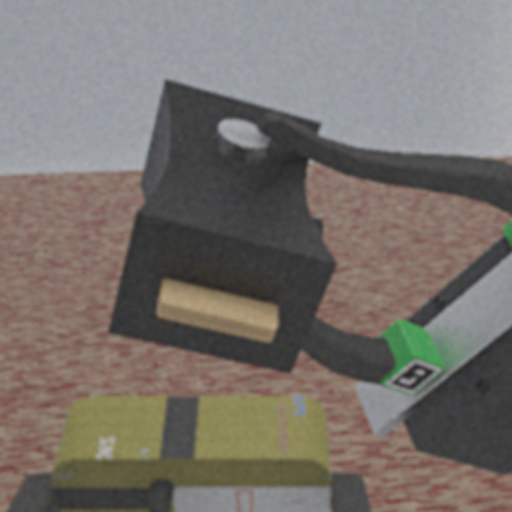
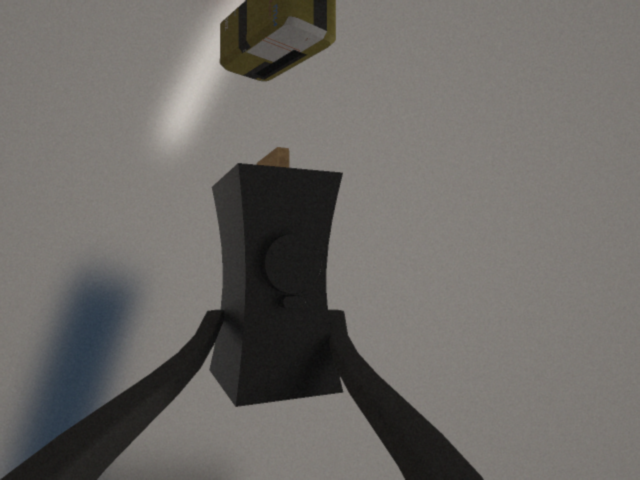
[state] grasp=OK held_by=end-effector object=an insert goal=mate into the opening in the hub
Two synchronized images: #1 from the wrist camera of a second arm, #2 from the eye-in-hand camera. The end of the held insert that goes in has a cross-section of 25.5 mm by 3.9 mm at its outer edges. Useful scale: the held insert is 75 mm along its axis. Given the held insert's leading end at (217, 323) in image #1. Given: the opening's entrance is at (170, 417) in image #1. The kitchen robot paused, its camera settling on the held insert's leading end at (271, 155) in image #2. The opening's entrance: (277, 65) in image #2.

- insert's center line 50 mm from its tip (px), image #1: (225, 201)
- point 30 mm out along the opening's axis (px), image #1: (182, 313)
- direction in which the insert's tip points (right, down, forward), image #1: [0.00, 0.64, -0.77]
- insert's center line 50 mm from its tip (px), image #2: (270, 303)
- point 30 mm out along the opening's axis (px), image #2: (277, 146)
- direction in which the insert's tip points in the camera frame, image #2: [0.00, -1.00, 0.05]
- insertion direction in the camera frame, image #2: [0.00, -1.00, 0.05]
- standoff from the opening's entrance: 35.6 mm
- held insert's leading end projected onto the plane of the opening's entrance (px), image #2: (272, 53)
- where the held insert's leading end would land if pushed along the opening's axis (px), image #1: (209, 445)
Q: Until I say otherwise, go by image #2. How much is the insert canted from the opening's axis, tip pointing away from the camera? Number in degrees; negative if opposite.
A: 0
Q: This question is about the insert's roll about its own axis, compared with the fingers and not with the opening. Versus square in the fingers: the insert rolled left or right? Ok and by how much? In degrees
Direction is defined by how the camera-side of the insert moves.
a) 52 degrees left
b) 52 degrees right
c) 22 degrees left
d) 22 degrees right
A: d
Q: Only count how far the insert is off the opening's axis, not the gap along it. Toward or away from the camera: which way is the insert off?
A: Toward the camera
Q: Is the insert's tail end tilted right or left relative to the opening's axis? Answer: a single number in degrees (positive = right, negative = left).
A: 0
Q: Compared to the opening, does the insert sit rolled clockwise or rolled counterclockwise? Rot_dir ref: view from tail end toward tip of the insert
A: counterclockwise
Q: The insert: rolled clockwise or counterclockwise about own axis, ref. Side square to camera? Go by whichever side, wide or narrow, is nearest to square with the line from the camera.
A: clockwise
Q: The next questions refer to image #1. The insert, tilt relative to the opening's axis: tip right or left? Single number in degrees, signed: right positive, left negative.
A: 0
